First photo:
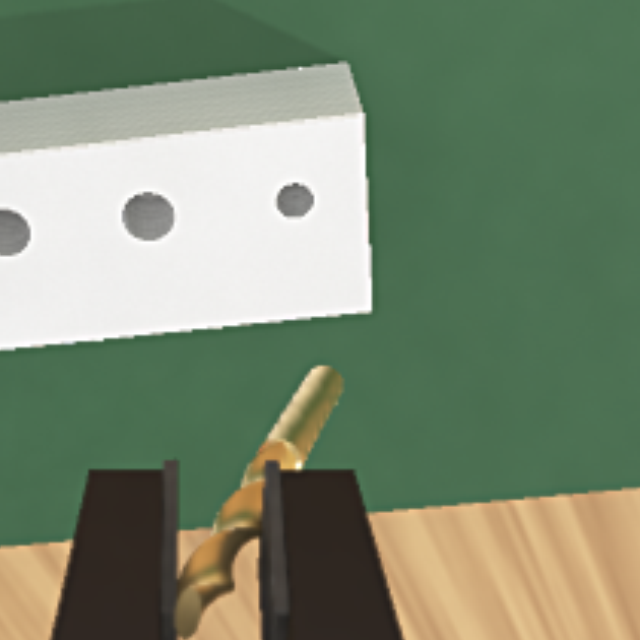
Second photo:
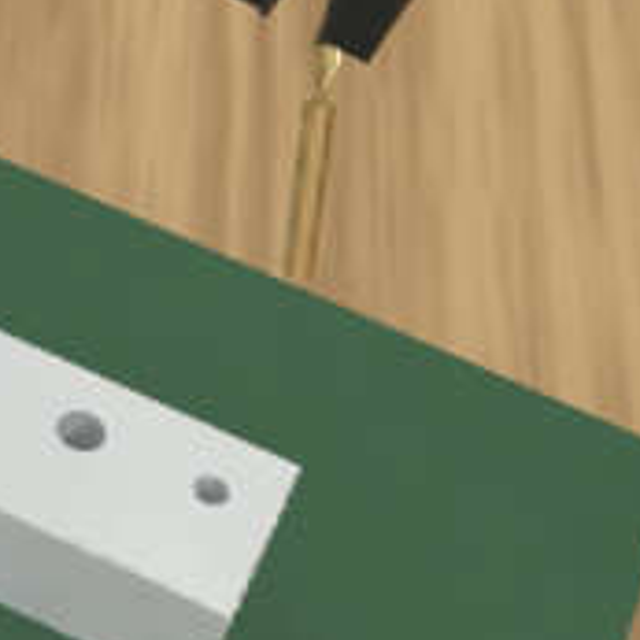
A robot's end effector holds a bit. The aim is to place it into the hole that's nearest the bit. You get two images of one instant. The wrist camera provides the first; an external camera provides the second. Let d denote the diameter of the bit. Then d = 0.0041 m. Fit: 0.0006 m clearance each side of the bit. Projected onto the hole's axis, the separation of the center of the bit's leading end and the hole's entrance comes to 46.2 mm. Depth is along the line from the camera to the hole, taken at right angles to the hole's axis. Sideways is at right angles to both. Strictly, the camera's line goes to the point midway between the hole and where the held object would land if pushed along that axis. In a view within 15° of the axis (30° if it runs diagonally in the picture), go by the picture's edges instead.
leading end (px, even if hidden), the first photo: (325, 382)
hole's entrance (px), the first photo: (294, 201)
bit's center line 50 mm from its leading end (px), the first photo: (208, 579)
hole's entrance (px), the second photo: (211, 490)
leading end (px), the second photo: (297, 276)
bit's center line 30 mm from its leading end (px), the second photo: (326, 59)
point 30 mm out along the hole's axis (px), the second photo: (265, 356)
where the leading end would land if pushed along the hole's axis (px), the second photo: (211, 490)
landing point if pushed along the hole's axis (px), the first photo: (294, 201)

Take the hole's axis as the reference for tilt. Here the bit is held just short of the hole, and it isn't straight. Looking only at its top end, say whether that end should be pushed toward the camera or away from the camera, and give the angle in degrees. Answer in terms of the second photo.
Toward the camera, 18°

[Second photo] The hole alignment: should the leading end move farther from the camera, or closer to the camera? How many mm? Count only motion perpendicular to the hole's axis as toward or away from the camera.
farther, 0.1 mm

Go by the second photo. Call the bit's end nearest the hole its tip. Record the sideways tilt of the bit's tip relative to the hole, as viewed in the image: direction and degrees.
Right, 13°

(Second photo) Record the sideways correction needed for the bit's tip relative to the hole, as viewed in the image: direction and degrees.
Left, 13°

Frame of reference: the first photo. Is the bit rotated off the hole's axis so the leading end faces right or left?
right
